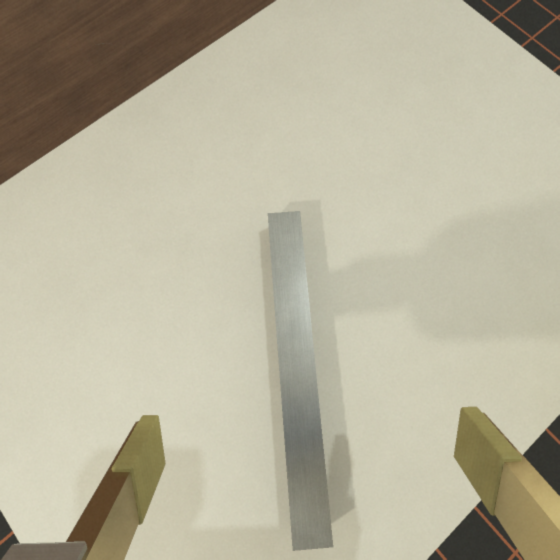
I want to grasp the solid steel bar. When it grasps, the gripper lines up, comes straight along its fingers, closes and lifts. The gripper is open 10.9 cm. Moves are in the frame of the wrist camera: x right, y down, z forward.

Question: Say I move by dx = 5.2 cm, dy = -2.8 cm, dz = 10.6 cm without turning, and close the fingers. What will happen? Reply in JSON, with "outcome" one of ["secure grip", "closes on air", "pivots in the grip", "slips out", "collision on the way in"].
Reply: {"outcome": "collision on the way in"}

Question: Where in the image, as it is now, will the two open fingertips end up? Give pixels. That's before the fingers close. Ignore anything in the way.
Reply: [293, 325] and [452, 321]

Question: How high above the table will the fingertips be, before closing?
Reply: 1.1 cm

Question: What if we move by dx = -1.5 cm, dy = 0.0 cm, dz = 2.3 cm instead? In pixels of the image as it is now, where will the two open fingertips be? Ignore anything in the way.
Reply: [147, 415] and [395, 408]

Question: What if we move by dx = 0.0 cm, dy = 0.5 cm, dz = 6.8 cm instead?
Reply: [203, 391] and [394, 387]

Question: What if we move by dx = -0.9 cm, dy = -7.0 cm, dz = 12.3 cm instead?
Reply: [208, 265] and [357, 261]

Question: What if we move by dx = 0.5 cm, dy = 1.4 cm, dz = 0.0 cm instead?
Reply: [176, 477] and [470, 470]

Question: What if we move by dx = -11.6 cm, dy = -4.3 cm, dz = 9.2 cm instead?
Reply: [31, 305] and [201, 301]

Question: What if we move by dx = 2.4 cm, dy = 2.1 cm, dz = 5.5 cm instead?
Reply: [244, 430] and [448, 424]

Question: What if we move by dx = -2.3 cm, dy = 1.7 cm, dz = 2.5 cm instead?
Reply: [130, 452] and [374, 445]
